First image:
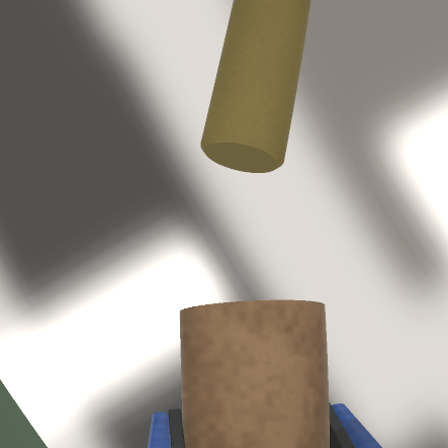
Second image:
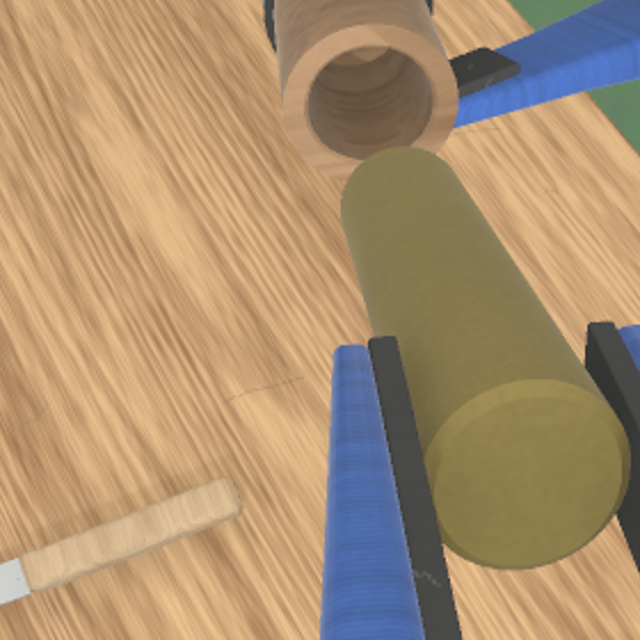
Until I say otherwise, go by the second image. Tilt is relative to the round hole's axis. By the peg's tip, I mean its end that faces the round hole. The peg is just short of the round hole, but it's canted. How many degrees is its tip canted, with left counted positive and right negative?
+3°
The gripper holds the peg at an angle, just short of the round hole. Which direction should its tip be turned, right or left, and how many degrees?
Right, 3 degrees
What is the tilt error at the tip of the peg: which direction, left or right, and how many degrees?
Left, 3°
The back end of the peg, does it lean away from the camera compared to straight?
No
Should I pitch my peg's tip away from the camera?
No.
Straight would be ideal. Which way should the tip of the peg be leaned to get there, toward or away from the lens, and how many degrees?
Toward the lens, 15°
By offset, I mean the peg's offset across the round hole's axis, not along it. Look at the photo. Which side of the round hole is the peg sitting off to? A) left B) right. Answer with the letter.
B
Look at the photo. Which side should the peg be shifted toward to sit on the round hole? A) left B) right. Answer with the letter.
A
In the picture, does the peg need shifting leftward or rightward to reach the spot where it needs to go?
It needs shifting leftward.
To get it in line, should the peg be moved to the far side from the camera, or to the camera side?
To the camera side, 0.7 mm.
